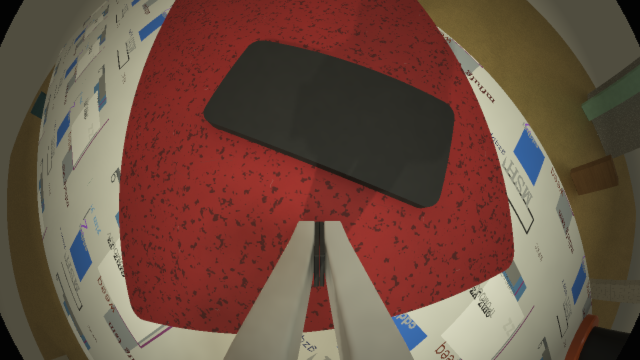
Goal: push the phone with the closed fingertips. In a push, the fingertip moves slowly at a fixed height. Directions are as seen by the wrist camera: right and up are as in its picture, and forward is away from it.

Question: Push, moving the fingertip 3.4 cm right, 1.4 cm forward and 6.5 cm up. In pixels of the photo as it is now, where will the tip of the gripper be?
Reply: (375, 120)

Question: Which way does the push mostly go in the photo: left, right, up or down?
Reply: up

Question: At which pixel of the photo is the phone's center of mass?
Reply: (332, 107)

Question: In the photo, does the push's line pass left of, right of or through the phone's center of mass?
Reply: Right of it

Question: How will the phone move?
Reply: It slides, and turns counterclockwise by about 30° (seen from above).
